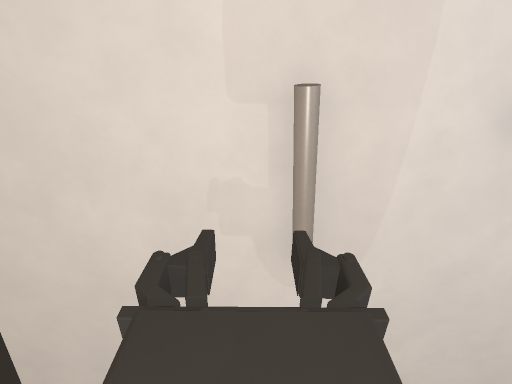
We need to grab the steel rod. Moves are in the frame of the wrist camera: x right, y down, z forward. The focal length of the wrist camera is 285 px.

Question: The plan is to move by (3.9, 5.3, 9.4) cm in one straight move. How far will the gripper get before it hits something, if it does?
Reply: All the way

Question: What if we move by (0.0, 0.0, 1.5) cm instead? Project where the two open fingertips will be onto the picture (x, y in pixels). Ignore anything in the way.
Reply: (219, 239) and (288, 240)

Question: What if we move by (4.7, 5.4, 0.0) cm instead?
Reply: (306, 348) and (382, 349)

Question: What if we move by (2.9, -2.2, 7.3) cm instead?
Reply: (265, 198) and (317, 199)
